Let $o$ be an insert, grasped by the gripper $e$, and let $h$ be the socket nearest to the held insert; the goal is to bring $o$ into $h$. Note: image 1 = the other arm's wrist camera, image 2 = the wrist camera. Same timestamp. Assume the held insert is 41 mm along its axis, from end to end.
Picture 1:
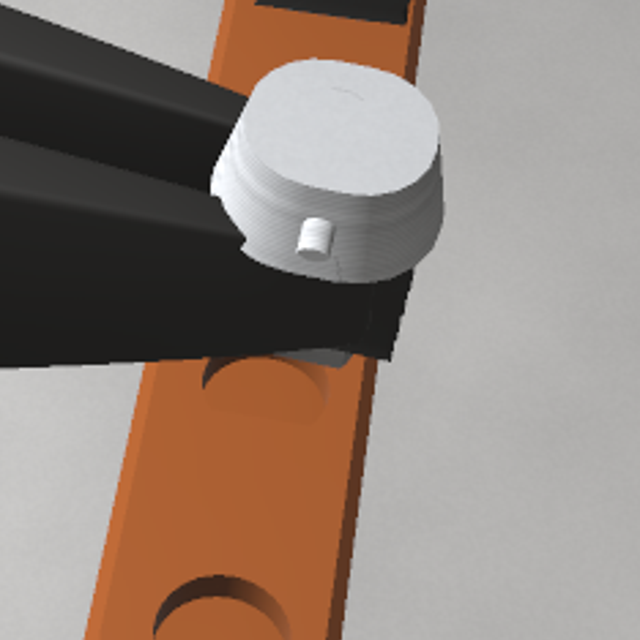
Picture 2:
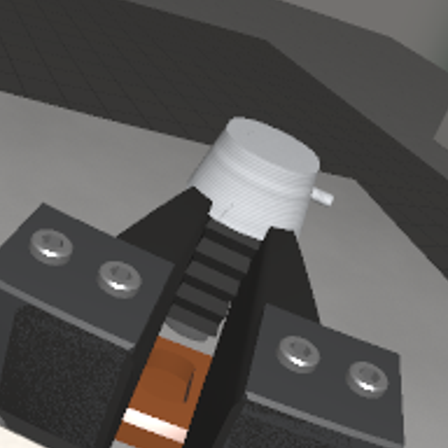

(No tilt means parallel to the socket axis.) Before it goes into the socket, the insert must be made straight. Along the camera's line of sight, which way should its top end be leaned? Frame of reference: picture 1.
Away from the camera

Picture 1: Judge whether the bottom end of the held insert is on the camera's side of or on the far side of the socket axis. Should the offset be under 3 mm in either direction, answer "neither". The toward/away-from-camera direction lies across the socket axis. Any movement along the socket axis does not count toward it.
neither

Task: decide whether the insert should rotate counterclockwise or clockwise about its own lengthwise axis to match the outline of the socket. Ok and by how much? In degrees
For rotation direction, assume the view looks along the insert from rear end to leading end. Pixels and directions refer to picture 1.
Counterclockwise, 3 degrees
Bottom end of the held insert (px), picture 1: (299, 333)
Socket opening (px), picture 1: (265, 385)
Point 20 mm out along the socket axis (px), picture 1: (278, 294)
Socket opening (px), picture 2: (167, 374)
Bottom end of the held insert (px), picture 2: (191, 319)
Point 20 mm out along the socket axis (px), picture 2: (198, 300)
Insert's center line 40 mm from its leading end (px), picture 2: (271, 150)
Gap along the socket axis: 13.1 mm
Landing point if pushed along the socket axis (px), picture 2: (172, 366)
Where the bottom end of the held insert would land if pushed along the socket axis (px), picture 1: (290, 391)

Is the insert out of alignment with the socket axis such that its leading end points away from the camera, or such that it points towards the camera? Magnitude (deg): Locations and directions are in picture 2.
Towards, 1 degree
